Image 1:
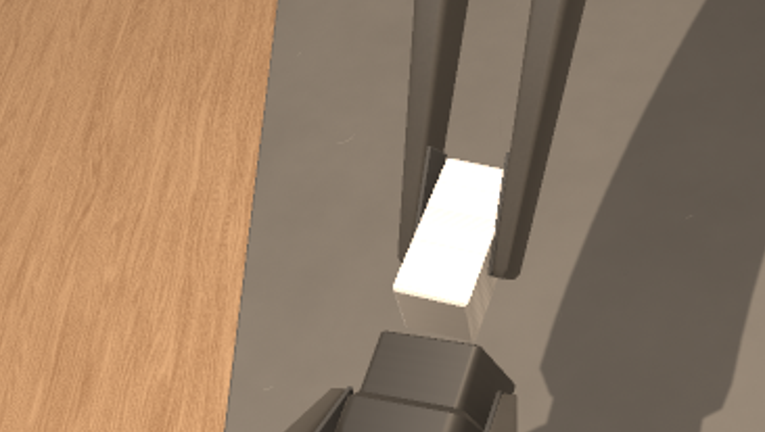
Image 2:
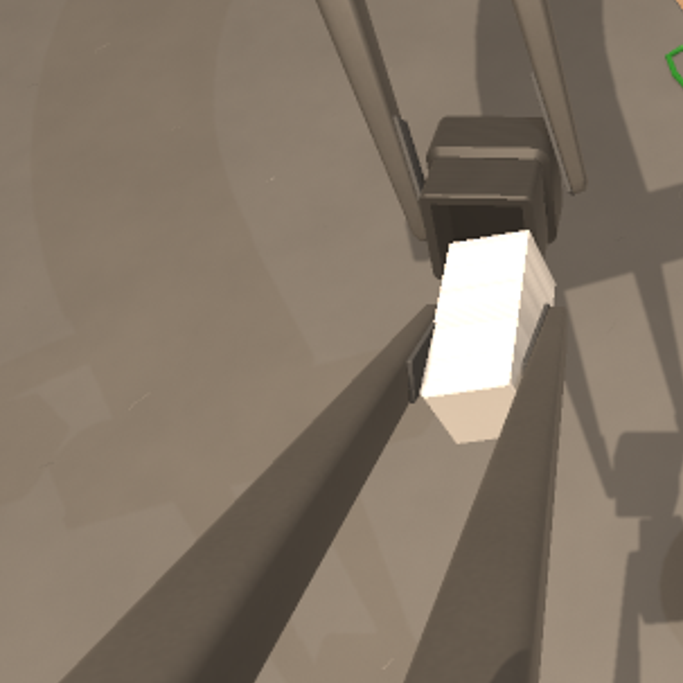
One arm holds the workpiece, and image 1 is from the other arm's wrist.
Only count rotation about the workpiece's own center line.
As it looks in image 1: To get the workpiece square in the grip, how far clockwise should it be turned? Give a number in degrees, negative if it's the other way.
-13

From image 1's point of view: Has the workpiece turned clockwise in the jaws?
Yes
